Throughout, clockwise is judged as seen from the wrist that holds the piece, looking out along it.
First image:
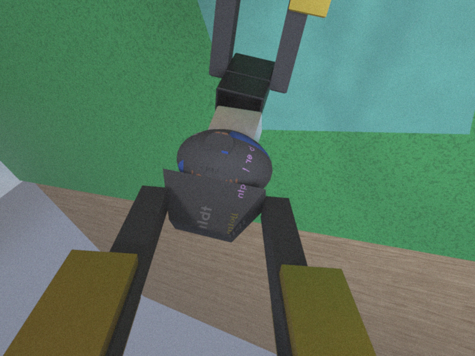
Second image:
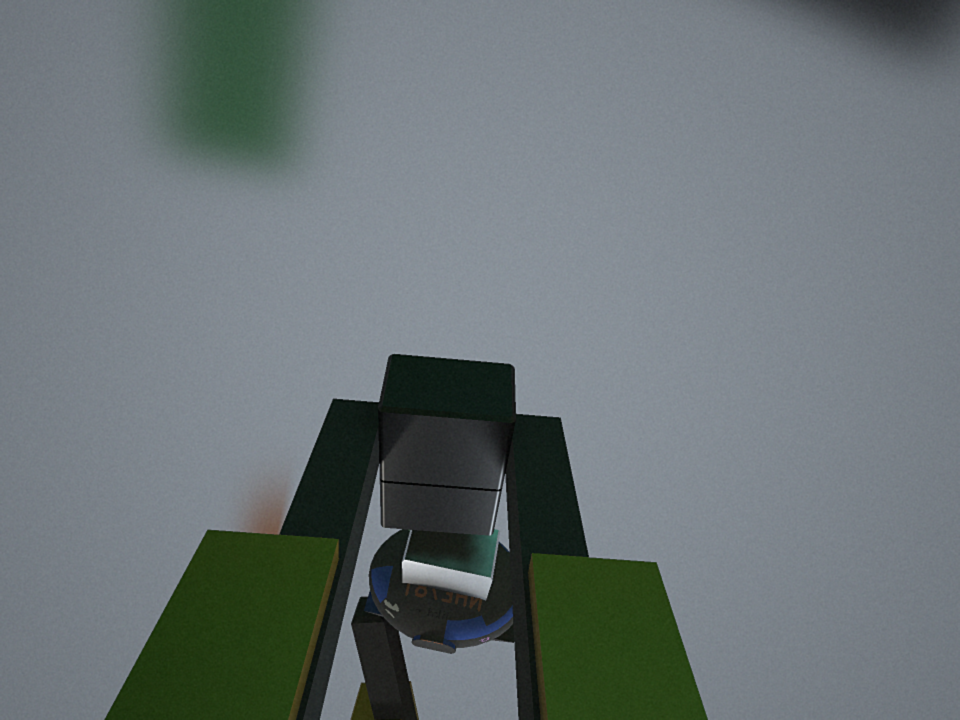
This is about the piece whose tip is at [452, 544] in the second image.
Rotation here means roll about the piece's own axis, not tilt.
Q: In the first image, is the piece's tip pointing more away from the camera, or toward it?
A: away
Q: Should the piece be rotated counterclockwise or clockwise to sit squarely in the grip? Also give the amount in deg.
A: 10.4° clockwise
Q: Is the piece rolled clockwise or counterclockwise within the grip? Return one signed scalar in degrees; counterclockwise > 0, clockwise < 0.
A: 10.4
